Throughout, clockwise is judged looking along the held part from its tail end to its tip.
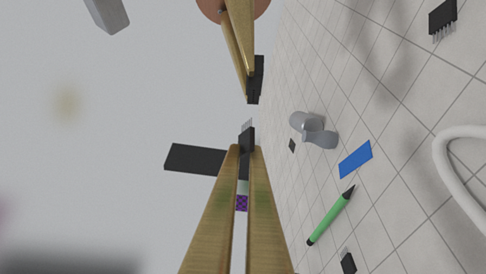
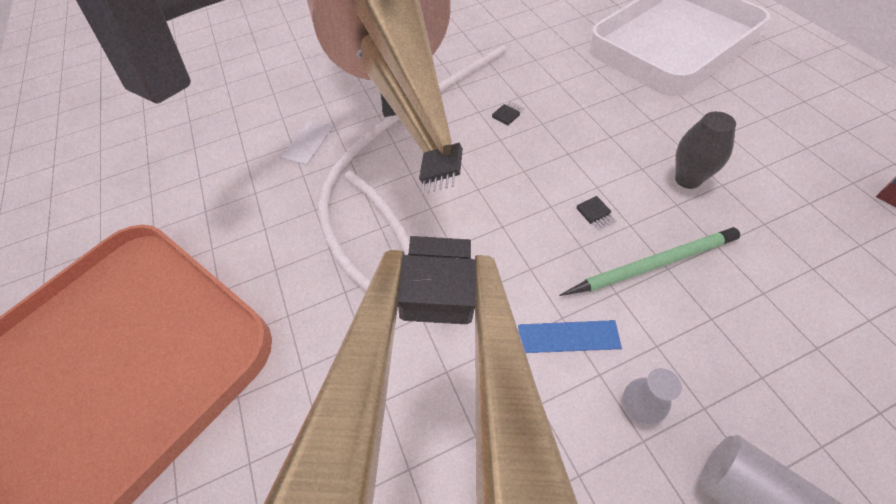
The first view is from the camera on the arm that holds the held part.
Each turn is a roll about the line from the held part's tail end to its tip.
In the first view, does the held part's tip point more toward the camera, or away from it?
Away

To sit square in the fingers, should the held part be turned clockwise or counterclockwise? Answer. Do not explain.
Counterclockwise
